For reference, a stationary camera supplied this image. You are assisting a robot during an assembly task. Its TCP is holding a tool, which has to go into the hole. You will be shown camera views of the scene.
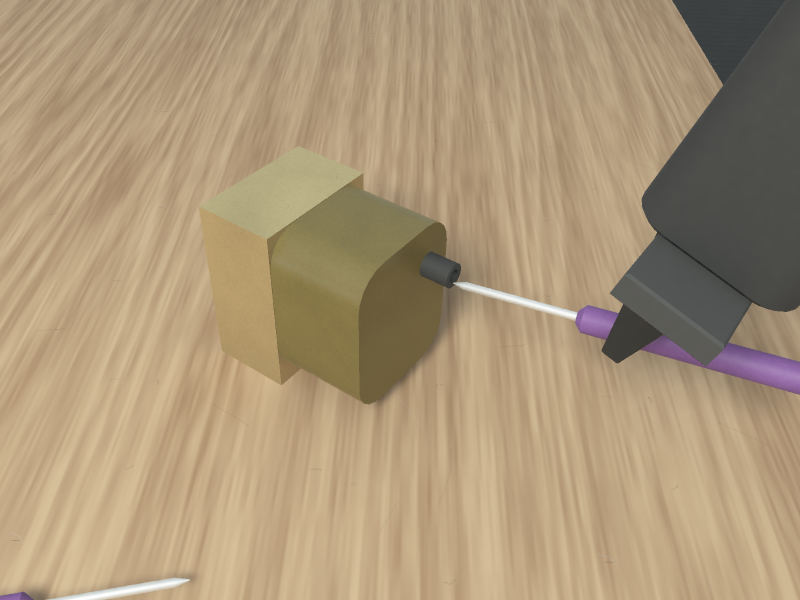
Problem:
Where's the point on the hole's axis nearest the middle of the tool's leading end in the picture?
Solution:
[454, 276]
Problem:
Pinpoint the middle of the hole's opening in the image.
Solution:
[453, 276]
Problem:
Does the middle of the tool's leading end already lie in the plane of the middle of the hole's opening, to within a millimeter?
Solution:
yes
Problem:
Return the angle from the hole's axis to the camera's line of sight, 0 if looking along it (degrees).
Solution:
67
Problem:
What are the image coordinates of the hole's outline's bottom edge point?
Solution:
[450, 282]
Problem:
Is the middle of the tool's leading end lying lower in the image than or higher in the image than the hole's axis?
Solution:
lower
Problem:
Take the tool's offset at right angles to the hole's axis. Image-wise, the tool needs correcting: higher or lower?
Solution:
Higher
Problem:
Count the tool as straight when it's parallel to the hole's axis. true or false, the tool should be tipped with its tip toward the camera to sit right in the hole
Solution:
false
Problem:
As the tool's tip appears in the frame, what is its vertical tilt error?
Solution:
Tip tilted down
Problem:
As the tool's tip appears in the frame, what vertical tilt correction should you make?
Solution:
Tip tilted up
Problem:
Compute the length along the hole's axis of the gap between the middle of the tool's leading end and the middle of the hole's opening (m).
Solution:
0.000
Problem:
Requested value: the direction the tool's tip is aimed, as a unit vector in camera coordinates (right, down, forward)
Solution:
[-0.89, -0.26, 0.38]
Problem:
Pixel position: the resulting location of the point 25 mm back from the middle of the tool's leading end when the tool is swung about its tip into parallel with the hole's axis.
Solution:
[527, 316]
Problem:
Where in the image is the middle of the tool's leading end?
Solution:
[453, 282]
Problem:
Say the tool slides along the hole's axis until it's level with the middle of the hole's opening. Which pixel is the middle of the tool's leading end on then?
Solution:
[452, 282]
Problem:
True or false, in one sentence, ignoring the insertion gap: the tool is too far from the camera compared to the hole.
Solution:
True, it is too far from the camera.
